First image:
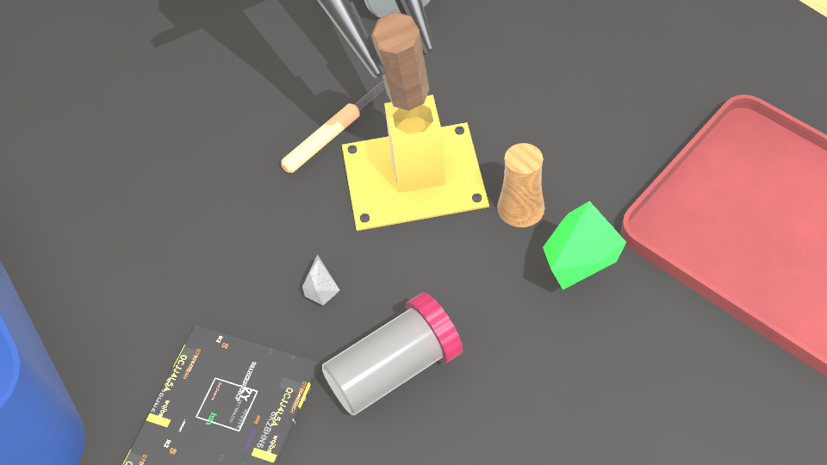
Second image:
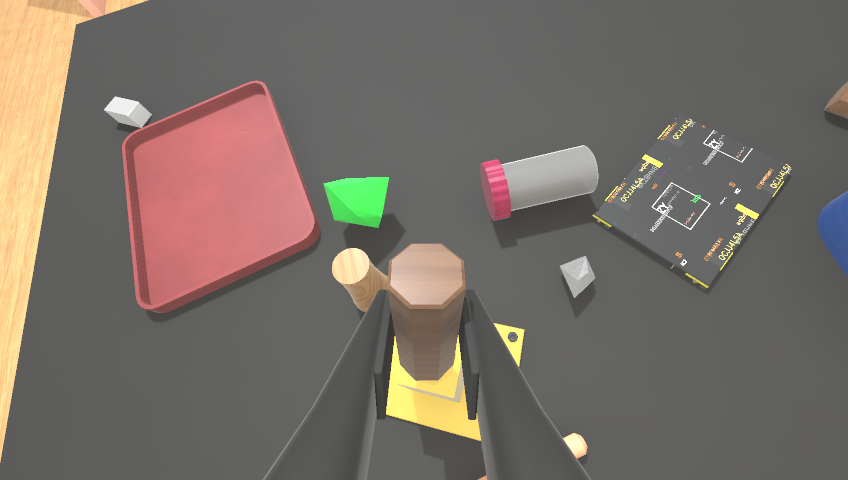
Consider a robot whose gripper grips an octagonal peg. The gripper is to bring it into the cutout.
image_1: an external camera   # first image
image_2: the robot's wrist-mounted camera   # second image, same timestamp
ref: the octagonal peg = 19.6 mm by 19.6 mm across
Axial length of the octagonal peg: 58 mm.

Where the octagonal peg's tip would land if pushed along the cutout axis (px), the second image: [432, 361]
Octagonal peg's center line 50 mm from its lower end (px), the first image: [397, 41]
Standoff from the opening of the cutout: 19 mm
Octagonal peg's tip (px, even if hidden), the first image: [408, 92]
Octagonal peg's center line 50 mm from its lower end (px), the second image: [426, 288]
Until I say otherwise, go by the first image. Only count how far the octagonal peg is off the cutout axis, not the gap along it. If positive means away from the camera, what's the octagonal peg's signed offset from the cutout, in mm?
+1 mm
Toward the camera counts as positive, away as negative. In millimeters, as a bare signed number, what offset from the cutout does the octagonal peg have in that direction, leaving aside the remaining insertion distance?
-1
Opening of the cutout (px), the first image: [412, 117]
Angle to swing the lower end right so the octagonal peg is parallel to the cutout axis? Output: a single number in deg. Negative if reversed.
-3
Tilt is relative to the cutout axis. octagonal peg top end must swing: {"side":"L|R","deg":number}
{"side":"R","deg":3}
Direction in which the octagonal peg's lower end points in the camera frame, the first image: [0.09, 0.32, 0.94]
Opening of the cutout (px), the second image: [430, 358]
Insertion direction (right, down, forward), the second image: [0.14, 0.42, 0.90]
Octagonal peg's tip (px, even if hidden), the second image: [426, 354]
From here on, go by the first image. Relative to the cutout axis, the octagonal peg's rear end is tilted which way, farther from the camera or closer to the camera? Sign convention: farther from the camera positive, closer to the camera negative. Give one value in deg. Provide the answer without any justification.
-13
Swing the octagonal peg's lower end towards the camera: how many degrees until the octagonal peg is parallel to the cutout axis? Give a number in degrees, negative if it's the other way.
+13
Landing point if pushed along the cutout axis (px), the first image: [410, 116]
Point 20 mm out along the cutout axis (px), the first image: [410, 92]
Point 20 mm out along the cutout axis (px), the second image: [424, 350]
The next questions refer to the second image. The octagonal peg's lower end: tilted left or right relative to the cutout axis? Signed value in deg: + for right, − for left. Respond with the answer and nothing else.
-7
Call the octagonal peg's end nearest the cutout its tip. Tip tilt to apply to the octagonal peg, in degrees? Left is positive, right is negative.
-7°
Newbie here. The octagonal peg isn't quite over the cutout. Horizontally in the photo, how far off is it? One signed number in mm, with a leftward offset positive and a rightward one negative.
-1 mm
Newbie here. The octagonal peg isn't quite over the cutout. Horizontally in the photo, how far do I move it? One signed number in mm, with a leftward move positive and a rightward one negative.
+1 mm
